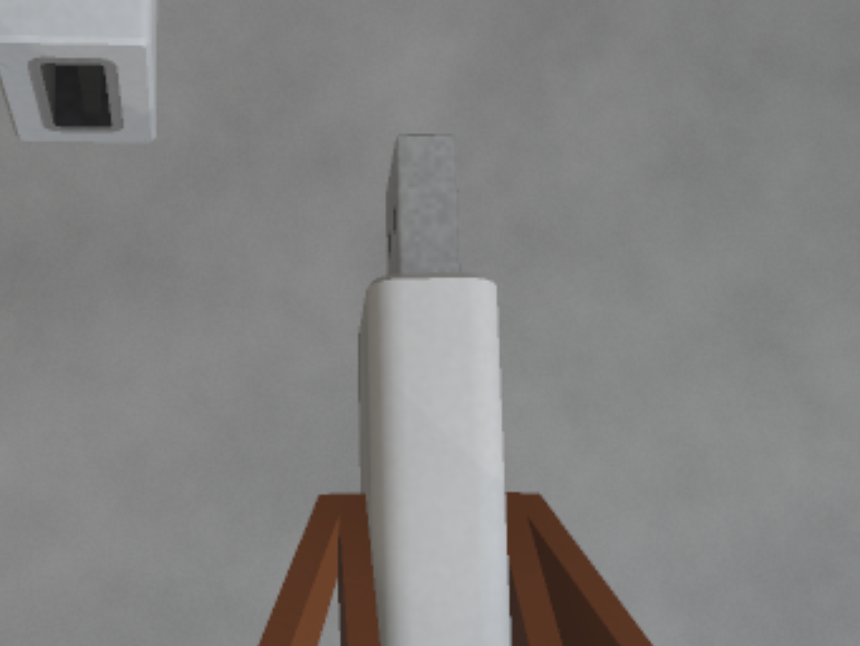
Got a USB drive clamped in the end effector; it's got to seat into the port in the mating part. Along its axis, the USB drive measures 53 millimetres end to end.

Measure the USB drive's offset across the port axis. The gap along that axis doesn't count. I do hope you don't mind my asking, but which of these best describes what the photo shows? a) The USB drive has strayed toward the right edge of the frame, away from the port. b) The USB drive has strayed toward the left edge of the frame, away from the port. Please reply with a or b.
a

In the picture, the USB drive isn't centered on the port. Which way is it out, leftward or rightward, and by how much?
Rightward, 27.4 mm

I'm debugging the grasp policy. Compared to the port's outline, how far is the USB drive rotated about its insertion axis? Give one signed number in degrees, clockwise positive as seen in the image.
-4°

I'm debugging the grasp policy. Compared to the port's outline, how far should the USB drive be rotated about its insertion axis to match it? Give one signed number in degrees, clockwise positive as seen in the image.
4°

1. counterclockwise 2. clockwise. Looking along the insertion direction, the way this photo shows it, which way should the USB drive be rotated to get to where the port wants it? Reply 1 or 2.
2

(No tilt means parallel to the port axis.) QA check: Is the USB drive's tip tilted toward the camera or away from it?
The tip is tilted 3° away from the camera.

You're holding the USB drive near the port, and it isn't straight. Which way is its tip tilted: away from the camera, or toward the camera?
away

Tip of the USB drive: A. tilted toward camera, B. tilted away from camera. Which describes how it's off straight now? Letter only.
B
